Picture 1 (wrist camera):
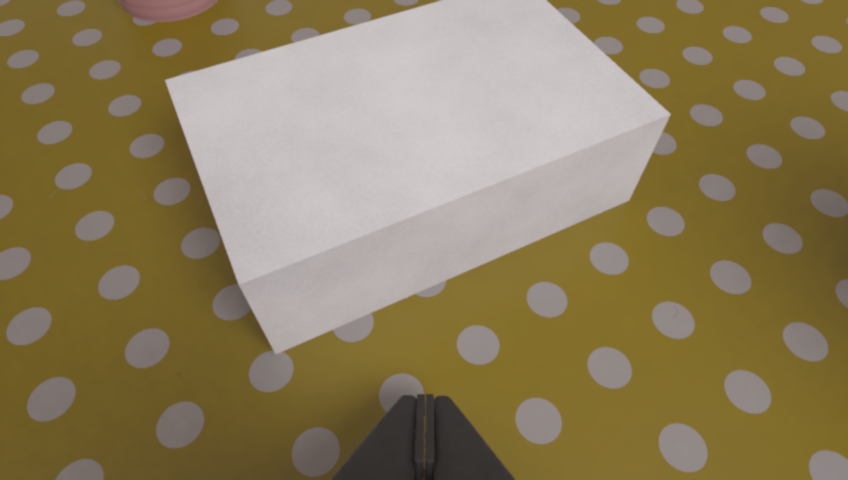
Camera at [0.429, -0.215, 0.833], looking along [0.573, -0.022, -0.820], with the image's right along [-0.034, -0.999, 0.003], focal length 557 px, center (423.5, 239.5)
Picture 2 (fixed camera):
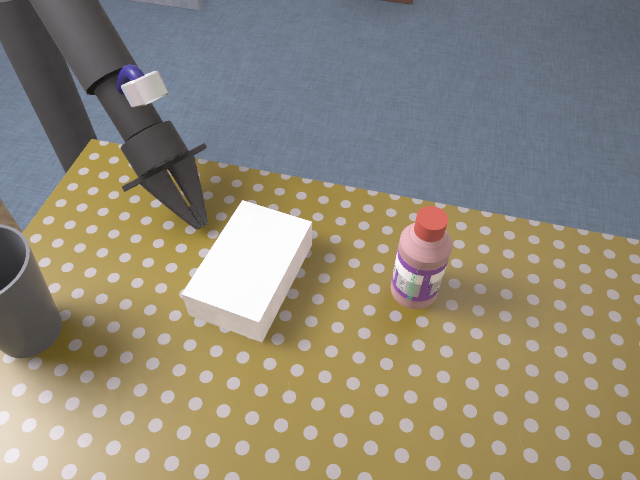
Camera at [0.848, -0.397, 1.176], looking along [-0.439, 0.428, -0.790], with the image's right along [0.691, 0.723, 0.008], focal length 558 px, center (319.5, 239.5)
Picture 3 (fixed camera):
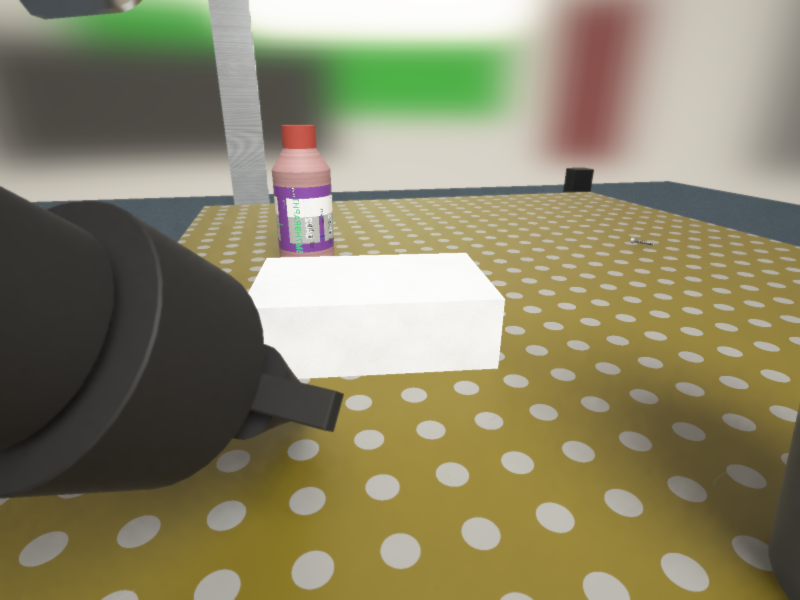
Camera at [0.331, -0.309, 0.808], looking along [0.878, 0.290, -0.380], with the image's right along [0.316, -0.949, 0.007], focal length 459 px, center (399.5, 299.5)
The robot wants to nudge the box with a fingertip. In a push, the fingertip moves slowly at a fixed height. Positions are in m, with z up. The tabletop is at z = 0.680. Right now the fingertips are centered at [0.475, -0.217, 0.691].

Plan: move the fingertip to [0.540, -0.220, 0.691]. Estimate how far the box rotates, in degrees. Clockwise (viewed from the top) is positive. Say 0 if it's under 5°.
0

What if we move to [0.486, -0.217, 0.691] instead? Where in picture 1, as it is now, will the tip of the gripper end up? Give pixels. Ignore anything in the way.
[423, 373]

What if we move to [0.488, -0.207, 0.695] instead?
[384, 359]
